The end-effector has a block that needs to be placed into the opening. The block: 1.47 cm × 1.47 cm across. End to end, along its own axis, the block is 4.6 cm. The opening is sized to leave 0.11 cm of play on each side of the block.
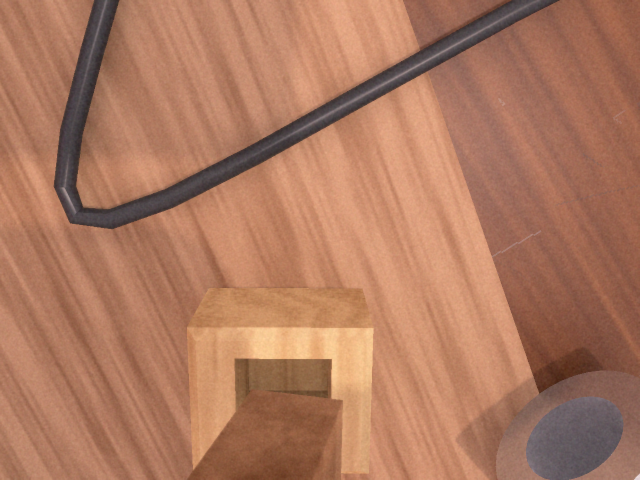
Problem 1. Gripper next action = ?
Tilt the block's back end 13° to the right, pivoting on its tip. Shift the block 2.6 mm to the left. Then push it straight in.
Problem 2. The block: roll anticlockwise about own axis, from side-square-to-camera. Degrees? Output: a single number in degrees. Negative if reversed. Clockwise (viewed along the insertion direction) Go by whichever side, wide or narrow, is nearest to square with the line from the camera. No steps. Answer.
23
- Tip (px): [296, 436]
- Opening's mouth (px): [283, 403]
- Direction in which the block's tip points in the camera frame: [0.22, -0.21, 0.95]
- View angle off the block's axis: 34°
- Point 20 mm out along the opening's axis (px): [276, 471]
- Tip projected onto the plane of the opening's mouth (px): [298, 402]
